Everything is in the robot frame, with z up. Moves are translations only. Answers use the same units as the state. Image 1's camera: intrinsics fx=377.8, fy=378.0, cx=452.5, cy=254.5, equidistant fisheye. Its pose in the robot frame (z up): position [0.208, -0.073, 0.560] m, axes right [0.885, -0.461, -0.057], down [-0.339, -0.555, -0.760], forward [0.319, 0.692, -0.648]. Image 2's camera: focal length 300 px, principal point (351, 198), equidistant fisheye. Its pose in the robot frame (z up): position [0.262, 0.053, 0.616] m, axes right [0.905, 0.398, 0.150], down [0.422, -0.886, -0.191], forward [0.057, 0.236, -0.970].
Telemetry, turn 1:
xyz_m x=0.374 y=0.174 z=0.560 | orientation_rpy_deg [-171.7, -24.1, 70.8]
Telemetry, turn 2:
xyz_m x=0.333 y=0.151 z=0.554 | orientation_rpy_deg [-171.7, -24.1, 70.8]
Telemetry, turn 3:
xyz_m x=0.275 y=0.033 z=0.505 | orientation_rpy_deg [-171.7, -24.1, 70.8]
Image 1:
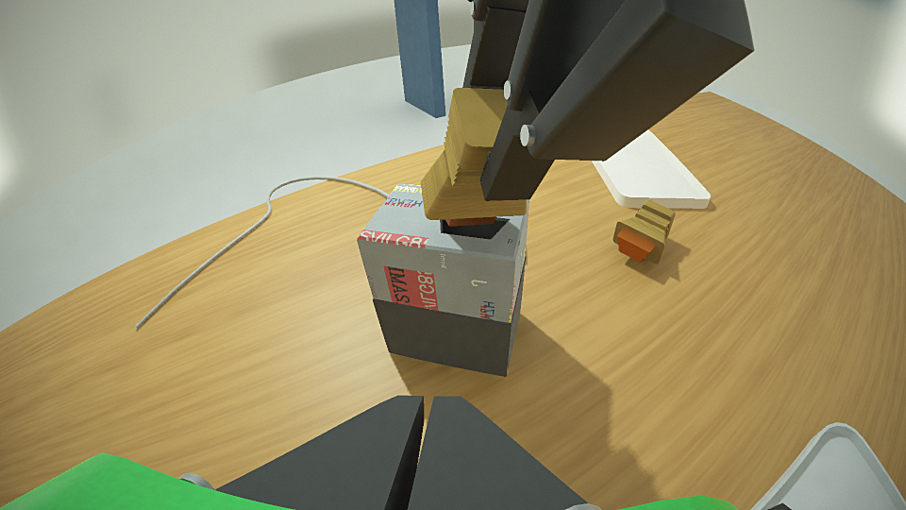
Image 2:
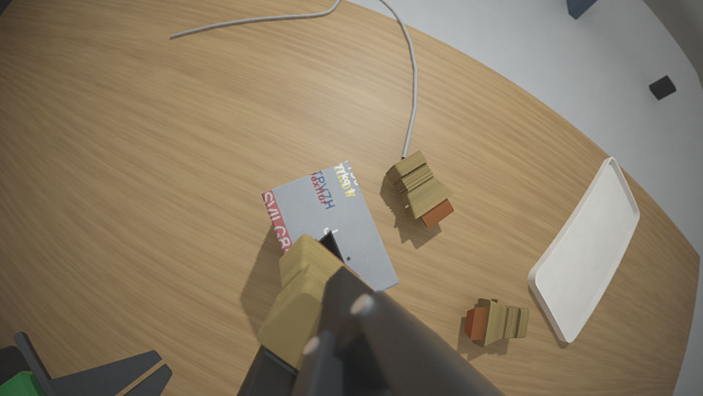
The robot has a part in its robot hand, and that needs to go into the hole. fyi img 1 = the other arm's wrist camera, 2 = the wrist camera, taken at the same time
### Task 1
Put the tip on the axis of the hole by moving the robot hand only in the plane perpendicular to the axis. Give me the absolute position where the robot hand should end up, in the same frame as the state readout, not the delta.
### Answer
x=0.275 y=0.032 z=0.505
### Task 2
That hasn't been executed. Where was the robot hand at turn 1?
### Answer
x=0.374 y=0.174 z=0.560
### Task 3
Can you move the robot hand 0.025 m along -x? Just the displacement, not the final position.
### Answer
x=-0.025 y=0.000 z=0.000
